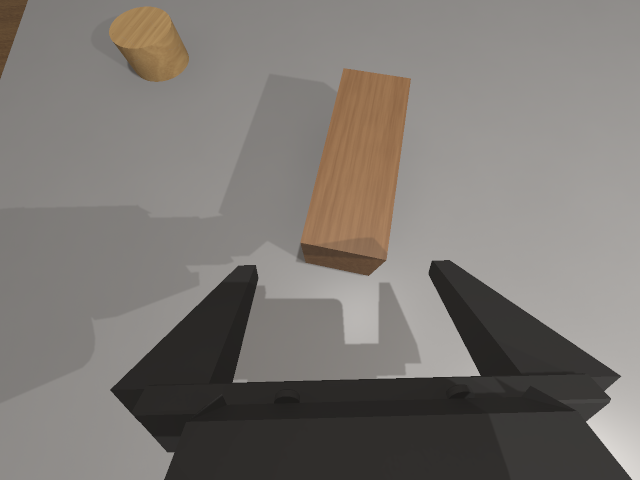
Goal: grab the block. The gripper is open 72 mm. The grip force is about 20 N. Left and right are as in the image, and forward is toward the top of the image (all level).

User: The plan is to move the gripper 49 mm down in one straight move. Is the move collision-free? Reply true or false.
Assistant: true

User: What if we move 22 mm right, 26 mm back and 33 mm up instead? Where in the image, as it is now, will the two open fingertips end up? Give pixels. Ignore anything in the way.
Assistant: (303, 347) and (581, 340)

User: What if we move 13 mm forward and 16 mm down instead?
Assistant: (267, 251) and (412, 248)
